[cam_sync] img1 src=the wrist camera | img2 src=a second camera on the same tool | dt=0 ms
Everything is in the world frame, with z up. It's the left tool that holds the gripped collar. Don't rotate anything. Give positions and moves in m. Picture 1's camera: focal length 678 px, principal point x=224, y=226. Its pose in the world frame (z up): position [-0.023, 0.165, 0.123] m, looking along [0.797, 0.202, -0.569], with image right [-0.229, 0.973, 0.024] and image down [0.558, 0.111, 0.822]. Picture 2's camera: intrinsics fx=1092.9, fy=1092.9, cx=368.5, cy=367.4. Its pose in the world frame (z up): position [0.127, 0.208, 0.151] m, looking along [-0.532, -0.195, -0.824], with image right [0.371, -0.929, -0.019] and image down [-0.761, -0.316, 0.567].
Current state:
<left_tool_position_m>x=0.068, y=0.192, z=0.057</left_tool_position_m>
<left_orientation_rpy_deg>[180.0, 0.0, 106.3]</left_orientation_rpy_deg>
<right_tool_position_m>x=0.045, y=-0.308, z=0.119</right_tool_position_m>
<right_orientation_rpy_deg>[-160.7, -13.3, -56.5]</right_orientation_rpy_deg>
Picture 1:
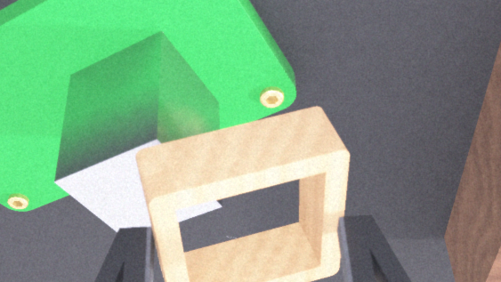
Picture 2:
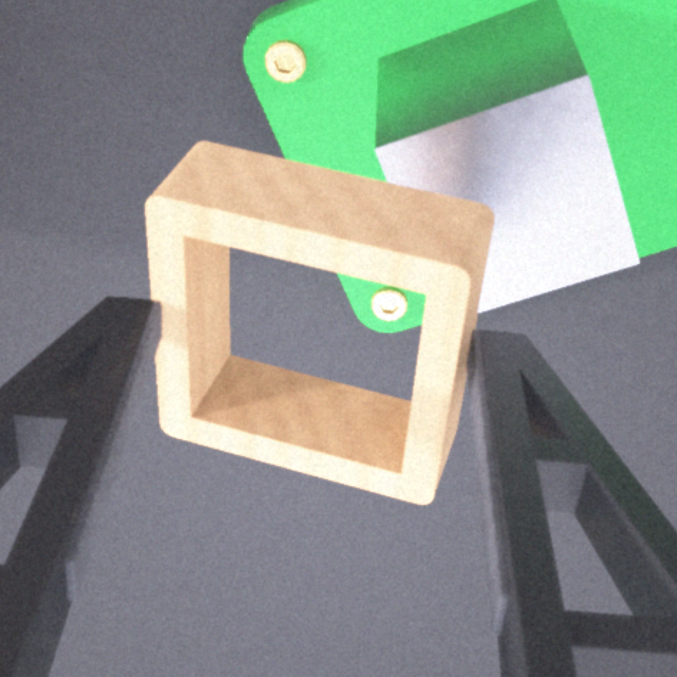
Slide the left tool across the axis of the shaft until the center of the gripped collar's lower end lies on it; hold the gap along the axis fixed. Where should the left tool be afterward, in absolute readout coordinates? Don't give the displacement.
x=0.082, y=0.177, z=0.057

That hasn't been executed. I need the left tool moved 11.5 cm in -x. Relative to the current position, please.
x=-0.115, y=0.000, z=0.000
